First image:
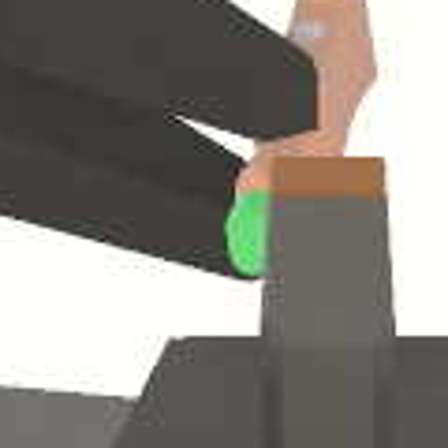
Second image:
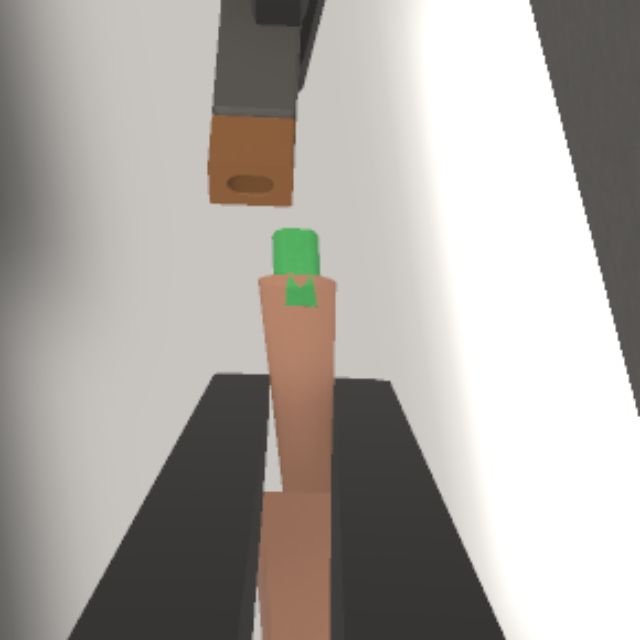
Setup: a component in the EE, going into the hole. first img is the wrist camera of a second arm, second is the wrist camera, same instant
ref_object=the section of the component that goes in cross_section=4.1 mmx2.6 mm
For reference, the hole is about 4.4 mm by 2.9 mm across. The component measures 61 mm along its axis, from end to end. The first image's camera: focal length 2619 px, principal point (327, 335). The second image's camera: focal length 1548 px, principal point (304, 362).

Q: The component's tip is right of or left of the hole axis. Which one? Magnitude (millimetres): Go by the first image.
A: Left, 4.4 mm
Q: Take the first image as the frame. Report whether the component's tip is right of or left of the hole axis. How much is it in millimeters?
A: Left, 4.4 mm
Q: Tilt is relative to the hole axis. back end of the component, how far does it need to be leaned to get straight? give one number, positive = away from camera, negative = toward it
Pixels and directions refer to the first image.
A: -4°
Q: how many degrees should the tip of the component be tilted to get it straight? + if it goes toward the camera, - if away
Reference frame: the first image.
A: -4°
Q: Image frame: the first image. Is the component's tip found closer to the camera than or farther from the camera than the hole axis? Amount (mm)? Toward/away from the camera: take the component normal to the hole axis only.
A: Farther, 4.6 mm
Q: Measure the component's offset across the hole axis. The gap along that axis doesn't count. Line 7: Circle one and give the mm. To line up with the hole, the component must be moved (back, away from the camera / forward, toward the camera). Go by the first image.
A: Forward, toward the camera, 4.6 mm
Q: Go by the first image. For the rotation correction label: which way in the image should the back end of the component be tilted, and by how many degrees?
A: Left, 5°
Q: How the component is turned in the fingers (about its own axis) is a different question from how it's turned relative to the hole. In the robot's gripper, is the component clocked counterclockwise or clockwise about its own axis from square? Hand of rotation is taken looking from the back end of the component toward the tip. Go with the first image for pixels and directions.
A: Clockwise
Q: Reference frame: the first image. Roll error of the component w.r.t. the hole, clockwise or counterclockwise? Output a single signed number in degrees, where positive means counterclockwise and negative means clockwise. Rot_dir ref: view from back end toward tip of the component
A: -9
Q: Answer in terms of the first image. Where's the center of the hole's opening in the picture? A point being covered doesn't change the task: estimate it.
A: (327, 223)
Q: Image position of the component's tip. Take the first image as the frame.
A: (249, 242)
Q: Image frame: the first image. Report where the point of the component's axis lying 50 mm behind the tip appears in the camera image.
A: (325, 61)
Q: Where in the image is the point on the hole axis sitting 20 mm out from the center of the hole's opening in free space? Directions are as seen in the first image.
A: (327, 110)
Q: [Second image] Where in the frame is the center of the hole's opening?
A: (250, 185)
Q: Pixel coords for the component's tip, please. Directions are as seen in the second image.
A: (295, 235)
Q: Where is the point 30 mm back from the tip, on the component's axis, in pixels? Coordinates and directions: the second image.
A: (310, 564)
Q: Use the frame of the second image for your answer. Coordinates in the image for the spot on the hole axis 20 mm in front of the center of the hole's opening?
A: (238, 372)
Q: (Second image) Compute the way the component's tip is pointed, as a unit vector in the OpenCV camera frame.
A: [-0.04, -0.91, 0.41]
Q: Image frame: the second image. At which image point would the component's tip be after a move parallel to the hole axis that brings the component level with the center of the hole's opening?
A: (298, 157)
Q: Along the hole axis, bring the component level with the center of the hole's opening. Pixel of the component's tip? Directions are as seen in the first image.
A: (245, 296)
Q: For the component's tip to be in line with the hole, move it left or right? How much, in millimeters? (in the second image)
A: Left, 4.3 mm
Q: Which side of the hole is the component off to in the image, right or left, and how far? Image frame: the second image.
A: Right, 4.3 mm
